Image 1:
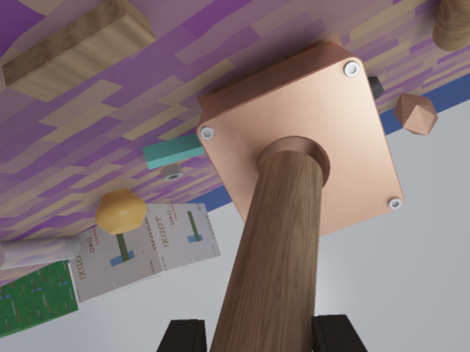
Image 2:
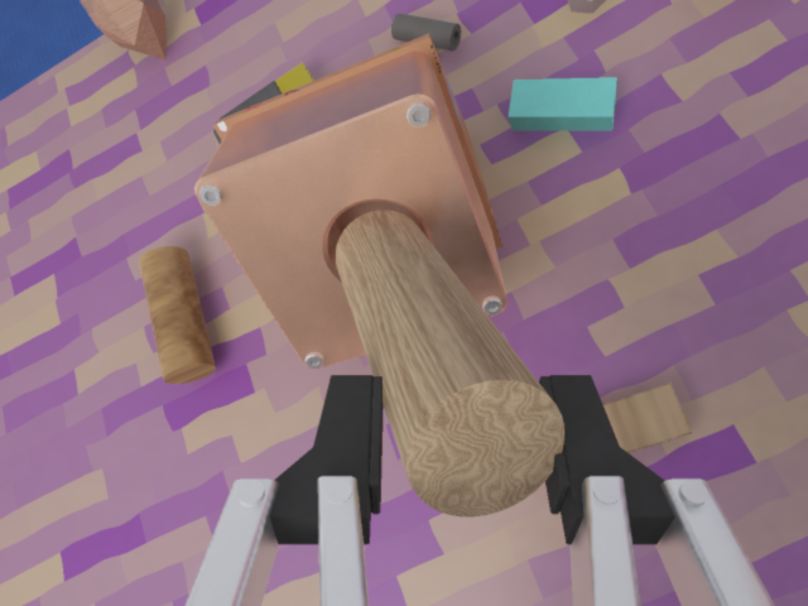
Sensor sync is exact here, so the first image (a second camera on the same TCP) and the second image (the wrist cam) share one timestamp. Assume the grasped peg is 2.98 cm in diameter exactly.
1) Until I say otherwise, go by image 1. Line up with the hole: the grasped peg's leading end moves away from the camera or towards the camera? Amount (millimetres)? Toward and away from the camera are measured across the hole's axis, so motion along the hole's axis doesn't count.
0 mm
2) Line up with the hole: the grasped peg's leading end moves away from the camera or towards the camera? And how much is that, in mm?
0 mm
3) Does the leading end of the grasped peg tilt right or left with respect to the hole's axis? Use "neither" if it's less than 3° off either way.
right
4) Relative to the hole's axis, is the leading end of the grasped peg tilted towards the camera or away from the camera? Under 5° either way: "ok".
towards
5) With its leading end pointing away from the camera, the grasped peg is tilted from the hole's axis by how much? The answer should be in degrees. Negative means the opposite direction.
-7.8
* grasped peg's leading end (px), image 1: (290, 176)
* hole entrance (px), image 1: (292, 171)
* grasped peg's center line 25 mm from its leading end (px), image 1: (284, 212)
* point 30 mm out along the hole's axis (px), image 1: (301, 202)
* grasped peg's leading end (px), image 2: (381, 254)
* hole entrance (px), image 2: (378, 249)
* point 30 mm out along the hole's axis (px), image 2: (374, 302)
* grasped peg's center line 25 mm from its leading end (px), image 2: (397, 284)
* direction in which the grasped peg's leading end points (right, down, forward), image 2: [-0.21, -0.41, 0.89]
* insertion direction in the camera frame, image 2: [0.00, -0.58, 0.81]
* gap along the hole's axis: 4 mm
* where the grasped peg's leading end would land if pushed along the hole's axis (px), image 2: (381, 247)
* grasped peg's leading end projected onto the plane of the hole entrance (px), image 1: (289, 172)
